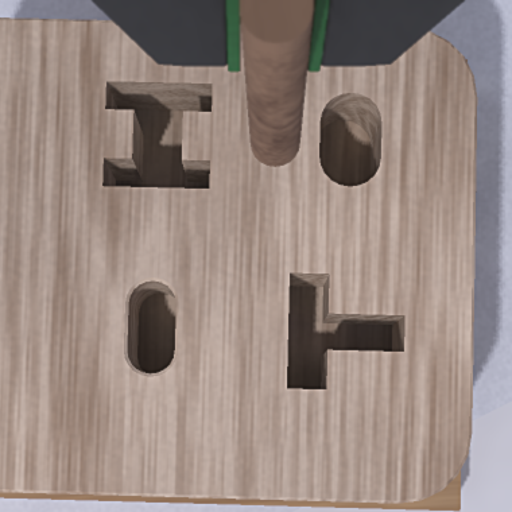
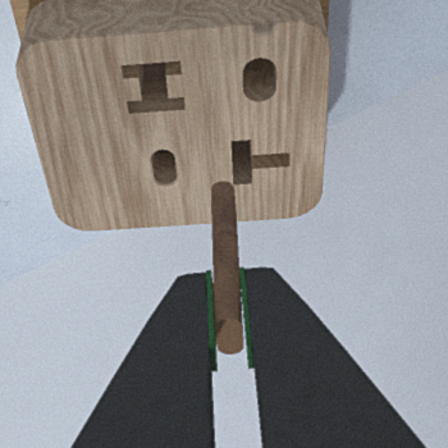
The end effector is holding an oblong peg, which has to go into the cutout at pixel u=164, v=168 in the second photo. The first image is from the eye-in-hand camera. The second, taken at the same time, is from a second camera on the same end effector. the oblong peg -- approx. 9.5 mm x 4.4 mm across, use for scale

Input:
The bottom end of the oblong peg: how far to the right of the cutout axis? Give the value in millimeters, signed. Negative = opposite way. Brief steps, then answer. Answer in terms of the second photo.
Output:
Leading end at [223, 199], cutout at [164, 168]
Gap along the axis ≈ 29.3 mm
Pushed straight in, it lands at [217, 105]
Its miss has a component of 54.7 px to the right
Scale that way ≈ 4.56 px/mm
Offset = 54.7 / 4.56 = 12.0 mm
Answer: 12.0
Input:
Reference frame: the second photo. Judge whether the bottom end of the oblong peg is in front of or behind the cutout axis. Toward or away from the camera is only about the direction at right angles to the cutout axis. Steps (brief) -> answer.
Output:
Leading end at [223, 199], cutout at [164, 168]
Gap along the axis ≈ 29.3 mm
Pushed straight in, it lands at [217, 105]
Its miss has a component of 61.5 px toward the viewer
Scale that way ≈ 3.59 px/mm
Offset = 61.5 / 3.59 = 17.1 mm
Answer: In front
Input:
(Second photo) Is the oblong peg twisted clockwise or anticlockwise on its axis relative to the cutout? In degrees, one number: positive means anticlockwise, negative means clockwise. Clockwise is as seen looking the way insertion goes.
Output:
2
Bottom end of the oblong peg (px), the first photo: [275, 113]
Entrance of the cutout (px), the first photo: [151, 326]
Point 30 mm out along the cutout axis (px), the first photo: [119, 294]
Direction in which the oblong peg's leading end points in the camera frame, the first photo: [0.03, 0.05, 1.00]
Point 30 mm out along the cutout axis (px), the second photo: [163, 266]
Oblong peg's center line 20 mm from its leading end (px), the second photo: [227, 281]
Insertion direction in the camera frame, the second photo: [-0.01, -0.72, 0.69]
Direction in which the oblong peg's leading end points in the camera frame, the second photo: [0.01, -0.73, 0.69]
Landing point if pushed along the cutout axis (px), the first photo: [270, 185]
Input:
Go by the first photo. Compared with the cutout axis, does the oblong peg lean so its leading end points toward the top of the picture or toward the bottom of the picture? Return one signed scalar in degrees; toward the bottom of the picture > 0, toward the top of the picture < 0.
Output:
0
